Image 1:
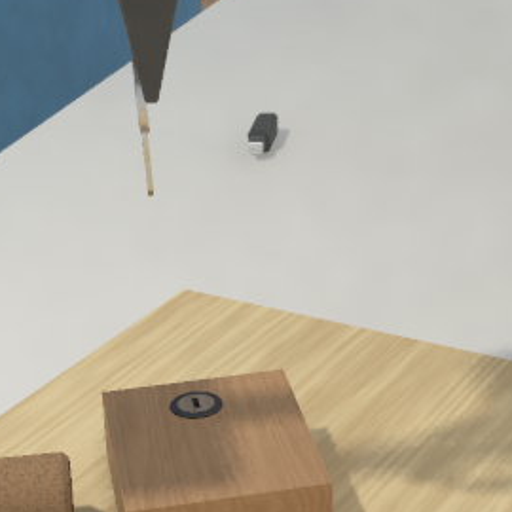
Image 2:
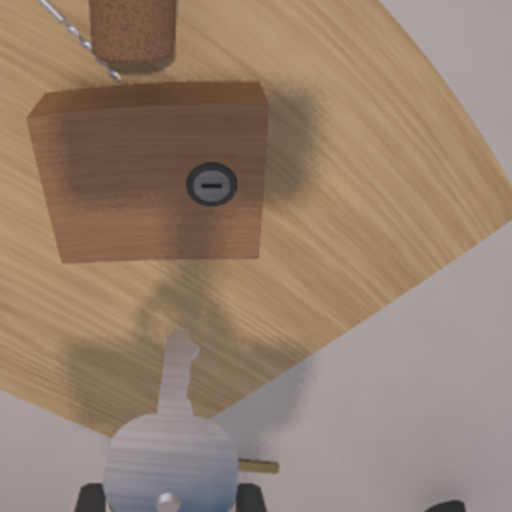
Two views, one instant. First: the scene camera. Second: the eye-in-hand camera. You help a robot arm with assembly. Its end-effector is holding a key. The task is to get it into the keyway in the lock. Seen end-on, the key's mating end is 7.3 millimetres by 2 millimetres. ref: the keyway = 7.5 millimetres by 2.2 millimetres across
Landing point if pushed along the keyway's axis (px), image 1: (166, 418)
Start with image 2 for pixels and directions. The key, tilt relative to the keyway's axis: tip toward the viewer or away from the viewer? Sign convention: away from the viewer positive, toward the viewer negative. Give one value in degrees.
2
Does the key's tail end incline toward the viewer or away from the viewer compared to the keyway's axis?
Toward
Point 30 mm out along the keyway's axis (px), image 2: (214, 232)
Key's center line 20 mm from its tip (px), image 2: (177, 404)
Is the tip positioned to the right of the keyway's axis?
No
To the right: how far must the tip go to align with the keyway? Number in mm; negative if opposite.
8.1
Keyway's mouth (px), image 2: (211, 186)
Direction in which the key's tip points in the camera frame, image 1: [0.05, 0.91, 0.40]
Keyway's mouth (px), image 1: (196, 403)
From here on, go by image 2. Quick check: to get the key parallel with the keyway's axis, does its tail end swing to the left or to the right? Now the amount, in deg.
2 degrees right
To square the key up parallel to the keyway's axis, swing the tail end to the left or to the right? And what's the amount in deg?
2 degrees right
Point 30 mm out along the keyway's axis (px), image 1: (191, 327)
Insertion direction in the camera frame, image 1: [0.02, 0.93, 0.36]
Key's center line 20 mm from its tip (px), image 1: (145, 138)
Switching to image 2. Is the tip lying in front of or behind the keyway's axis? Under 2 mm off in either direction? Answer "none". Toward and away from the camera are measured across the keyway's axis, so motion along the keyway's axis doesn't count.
In front
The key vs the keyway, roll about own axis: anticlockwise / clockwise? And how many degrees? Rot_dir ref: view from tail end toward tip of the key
3 degrees clockwise
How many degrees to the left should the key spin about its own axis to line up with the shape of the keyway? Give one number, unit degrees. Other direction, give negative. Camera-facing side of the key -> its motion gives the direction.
3
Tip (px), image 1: (150, 194)
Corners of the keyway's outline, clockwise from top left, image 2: (201, 183), (222, 183), (222, 188), (201, 188)
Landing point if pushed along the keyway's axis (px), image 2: (188, 158)
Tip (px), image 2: (184, 331)
